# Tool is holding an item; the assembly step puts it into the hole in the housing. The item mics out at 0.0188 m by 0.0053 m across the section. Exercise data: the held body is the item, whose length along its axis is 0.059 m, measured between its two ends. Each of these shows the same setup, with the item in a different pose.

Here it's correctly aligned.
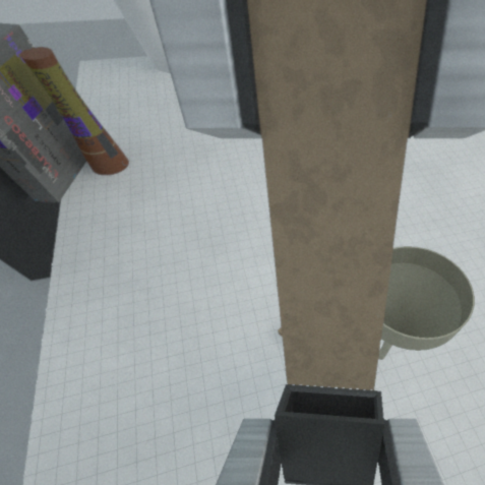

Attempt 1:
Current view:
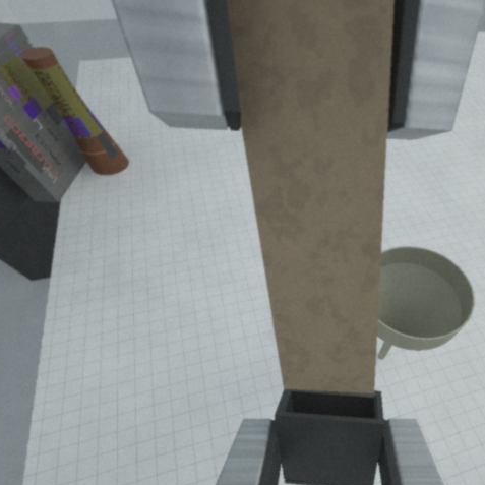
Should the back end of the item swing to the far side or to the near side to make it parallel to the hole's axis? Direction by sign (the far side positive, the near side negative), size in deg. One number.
-4
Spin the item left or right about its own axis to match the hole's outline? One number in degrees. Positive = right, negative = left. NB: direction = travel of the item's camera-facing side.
2
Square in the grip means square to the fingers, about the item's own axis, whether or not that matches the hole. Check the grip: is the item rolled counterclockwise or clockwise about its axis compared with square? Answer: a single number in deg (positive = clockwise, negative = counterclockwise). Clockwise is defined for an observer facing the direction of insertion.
23
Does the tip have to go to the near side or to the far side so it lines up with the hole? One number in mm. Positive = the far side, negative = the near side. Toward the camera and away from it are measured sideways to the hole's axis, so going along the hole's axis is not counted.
2.4
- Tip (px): (329, 384)
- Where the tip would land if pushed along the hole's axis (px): (329, 409)
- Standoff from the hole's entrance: 7.5 mm

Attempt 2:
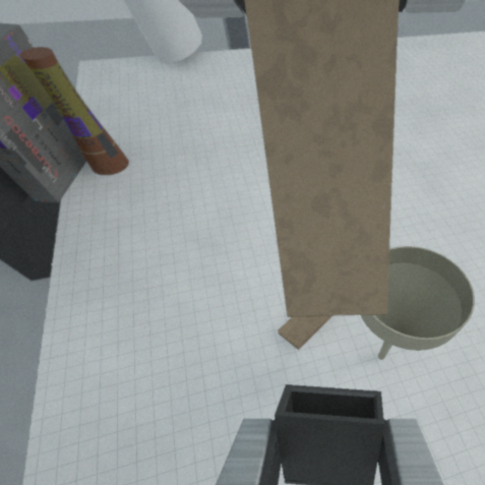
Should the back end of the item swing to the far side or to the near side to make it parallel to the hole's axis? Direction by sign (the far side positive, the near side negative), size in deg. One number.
-7
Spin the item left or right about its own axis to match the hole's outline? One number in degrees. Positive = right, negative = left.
0
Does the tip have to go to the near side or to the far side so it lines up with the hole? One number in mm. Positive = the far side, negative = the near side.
-1.7
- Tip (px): (337, 312)
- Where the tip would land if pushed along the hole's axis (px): (334, 397)
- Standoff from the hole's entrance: 22.4 mm

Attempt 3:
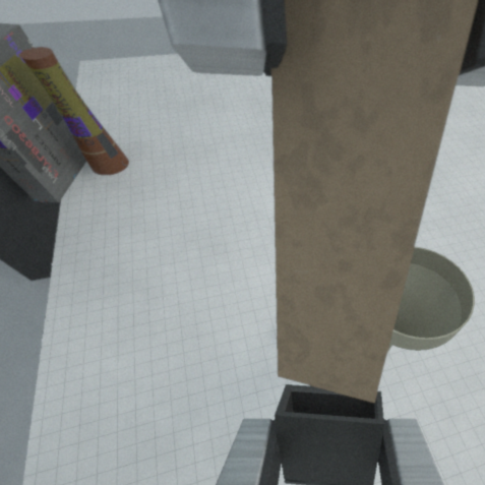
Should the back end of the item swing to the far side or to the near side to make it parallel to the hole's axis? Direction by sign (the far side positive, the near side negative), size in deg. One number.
0
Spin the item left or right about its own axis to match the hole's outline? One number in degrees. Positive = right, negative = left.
11
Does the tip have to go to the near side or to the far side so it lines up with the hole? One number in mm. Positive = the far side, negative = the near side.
6.4
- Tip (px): (328, 381)
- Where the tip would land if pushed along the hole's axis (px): (327, 423)
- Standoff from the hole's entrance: 11.5 mm

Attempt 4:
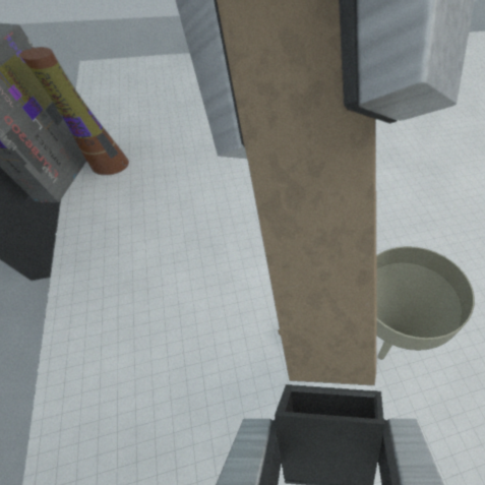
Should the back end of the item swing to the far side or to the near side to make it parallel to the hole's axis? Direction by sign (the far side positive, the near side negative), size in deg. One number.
-5
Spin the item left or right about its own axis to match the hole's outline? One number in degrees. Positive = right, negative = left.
7
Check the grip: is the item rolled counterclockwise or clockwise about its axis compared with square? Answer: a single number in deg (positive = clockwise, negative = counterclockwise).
-26
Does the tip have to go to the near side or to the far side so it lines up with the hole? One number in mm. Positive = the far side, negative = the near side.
-0.2
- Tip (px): (332, 377)
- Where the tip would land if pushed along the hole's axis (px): (332, 401)
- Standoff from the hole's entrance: 7.4 mm

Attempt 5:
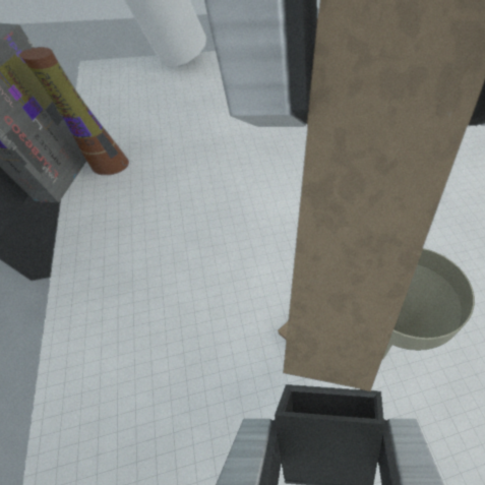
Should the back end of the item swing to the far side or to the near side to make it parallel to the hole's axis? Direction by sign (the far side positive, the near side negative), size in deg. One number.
2
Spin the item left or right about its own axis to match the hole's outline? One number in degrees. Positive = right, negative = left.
0
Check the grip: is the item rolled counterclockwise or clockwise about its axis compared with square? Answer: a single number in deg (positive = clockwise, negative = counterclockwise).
0
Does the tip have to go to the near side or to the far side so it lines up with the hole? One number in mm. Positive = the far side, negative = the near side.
0.5
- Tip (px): (328, 375)
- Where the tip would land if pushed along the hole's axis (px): (327, 403)
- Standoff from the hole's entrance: 8.5 mm

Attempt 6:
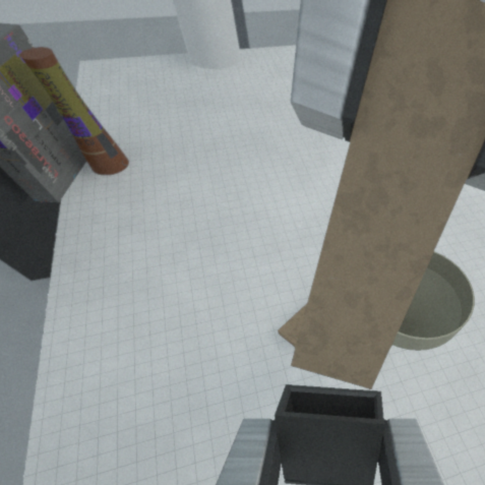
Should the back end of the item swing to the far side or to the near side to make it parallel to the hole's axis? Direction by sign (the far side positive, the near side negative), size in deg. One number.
-6
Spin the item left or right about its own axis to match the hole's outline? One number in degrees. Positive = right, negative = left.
-1
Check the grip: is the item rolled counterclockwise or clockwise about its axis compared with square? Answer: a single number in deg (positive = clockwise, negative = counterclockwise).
0
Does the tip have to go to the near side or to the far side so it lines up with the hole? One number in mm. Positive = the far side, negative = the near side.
-2.5
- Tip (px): (331, 372)
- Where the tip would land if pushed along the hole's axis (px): (331, 395)
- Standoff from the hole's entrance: 7.0 mm

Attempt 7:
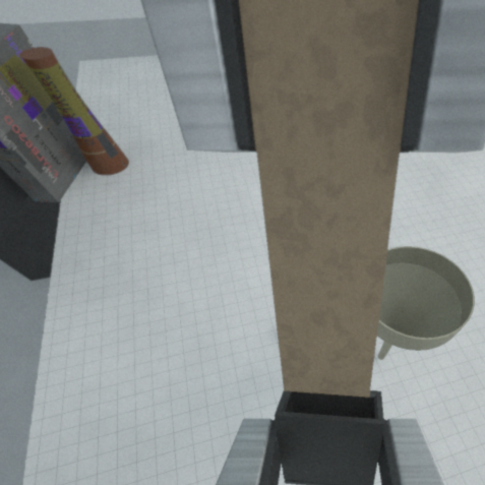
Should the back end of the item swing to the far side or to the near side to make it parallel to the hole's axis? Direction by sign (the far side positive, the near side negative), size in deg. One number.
0
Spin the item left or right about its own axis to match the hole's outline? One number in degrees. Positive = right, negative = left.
0
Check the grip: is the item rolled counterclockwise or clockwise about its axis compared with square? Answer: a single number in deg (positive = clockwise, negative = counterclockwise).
-5
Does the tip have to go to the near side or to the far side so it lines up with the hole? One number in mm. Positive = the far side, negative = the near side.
-0.1
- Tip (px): (327, 386)
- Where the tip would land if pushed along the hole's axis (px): (327, 402)
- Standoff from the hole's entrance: 4.8 mm
